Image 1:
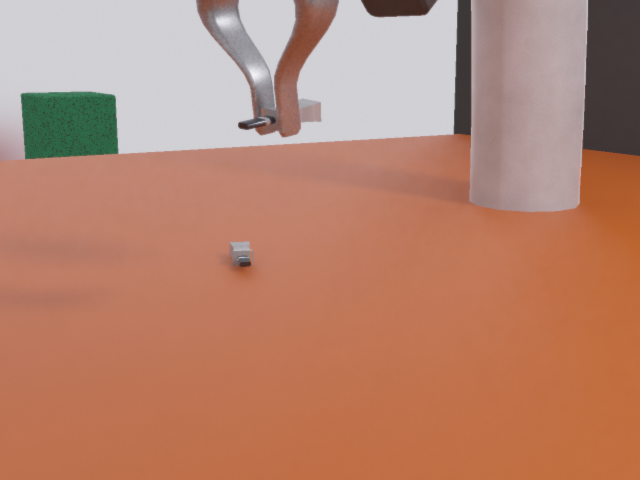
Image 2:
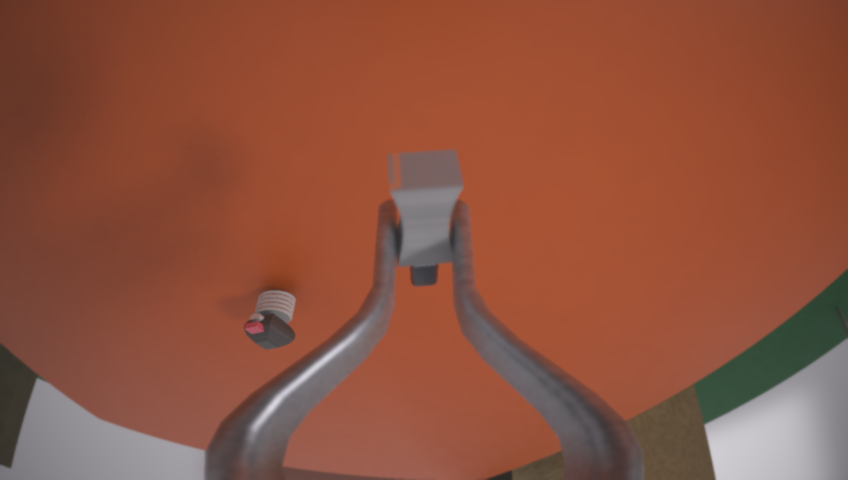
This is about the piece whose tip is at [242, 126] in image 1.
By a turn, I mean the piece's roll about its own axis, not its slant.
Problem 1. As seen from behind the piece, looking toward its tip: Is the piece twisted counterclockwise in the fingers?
yes

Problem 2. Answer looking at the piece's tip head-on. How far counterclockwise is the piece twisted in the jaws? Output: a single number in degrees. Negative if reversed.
-6
